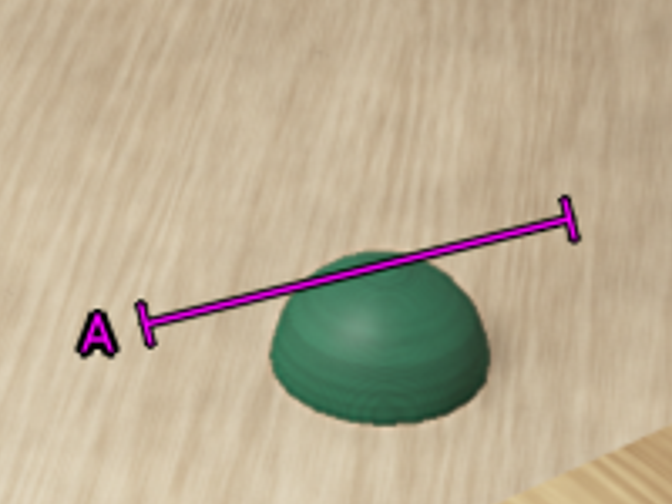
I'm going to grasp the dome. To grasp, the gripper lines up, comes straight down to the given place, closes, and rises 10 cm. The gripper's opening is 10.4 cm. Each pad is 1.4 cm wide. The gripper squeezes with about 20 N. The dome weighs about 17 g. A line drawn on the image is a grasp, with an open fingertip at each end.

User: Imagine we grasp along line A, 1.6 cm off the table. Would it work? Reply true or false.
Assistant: false
